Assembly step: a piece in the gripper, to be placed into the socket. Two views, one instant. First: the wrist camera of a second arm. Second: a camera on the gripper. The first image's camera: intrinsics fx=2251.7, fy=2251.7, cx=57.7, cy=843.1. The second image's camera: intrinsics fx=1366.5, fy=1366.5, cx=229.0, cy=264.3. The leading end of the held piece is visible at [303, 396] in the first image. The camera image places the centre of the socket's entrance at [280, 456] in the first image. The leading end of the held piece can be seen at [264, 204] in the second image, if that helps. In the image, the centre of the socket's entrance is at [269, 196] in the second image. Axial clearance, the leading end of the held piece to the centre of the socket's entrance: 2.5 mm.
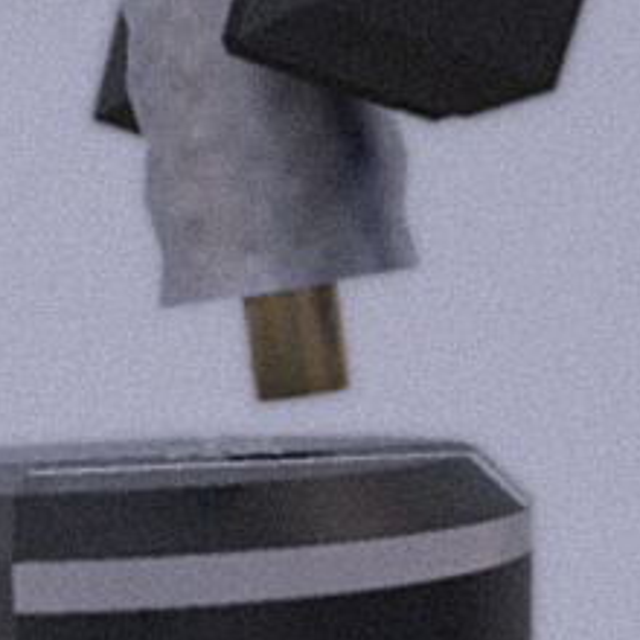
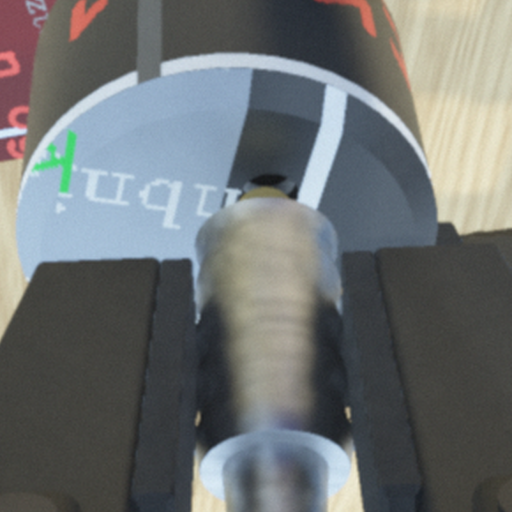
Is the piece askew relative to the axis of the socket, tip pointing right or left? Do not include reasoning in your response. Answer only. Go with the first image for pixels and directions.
right
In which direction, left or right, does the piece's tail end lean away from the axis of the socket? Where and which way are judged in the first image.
left
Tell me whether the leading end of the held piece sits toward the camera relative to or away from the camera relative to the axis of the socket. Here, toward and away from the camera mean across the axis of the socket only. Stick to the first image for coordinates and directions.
away
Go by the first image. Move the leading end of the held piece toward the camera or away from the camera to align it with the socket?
toward
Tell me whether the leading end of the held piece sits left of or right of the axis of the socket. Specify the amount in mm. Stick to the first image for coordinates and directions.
right, 1 mm
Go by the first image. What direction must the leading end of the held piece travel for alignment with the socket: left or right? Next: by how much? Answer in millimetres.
left, 1 mm
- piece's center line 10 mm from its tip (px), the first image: [273, 163]
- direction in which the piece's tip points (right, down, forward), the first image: [0.16, 0.96, 0.22]
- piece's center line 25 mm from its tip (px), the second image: [274, 461]
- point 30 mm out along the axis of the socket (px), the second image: [295, 479]
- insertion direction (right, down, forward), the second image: [-0.04, -0.69, 0.73]
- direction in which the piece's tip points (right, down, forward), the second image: [-0.01, -0.76, 0.65]
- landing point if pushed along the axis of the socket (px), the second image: [262, 185]
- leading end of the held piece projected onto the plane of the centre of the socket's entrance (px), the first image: [304, 453]
